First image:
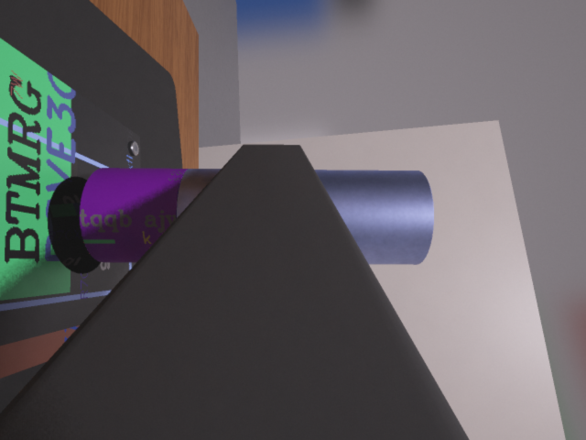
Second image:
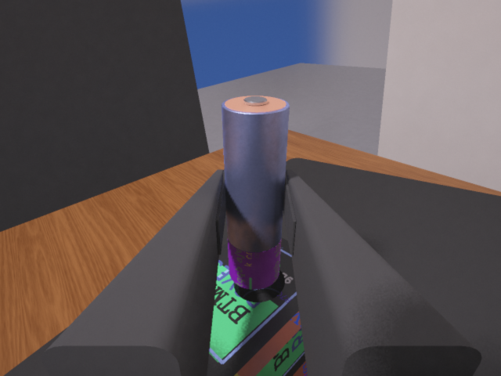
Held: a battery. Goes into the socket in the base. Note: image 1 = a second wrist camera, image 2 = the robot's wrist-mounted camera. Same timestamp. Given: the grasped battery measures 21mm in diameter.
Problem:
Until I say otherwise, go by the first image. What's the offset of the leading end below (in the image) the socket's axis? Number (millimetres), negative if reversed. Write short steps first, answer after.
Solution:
Leading end at x=104, y=215, socket at x=82, y=225
Gap along the axis ≈ 5.5 mm
Pushed straight in, it lands at x=81, y=217
Its miss has a component of 8.1 px up in the image
Scale that way ≈ 4.45 px/mm
Offset = 8.1 / 4.45 = 1.8 mm
=> -1.8

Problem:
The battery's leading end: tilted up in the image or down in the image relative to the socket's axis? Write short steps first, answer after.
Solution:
Leading end at x=104, y=215
50 mm back along its center line: x=328, y=216
If it were straight, that would be at x=328, y=196
The difference has a component of 20.1 px down in the image
At about 4.55 px/mm, that's 20.1 / 4.55 = 4.4 mm
Its back end leans asin(4.4 / 50) = 5° that way, so its leading end points up in the image
=> up

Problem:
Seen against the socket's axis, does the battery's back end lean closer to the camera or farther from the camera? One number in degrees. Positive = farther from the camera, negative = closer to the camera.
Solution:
4
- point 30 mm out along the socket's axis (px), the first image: x=213, y=214
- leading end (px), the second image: x=254, y=270
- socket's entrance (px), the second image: x=259, y=281
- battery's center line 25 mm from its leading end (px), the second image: x=254, y=222
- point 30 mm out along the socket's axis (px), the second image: x=251, y=224
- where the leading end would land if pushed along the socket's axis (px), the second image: x=255, y=280
